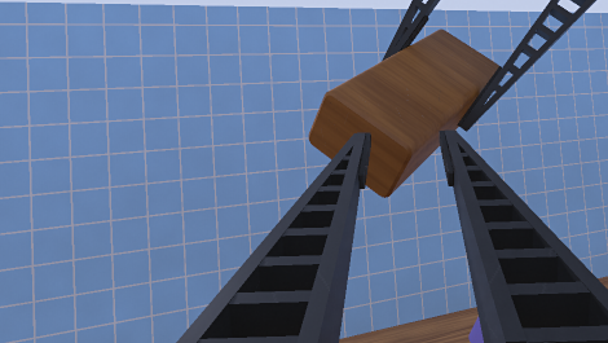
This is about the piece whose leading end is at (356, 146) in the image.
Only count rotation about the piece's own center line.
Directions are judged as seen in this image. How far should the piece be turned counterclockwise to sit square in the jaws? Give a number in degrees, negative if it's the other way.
-3
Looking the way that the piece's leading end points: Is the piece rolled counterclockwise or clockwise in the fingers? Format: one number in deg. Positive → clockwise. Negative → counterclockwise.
3
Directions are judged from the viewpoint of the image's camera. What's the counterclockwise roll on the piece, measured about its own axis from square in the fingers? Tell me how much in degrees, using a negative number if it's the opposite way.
3
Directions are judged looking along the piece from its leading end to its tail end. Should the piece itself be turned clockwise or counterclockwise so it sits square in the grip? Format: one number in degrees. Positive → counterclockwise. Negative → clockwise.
-3
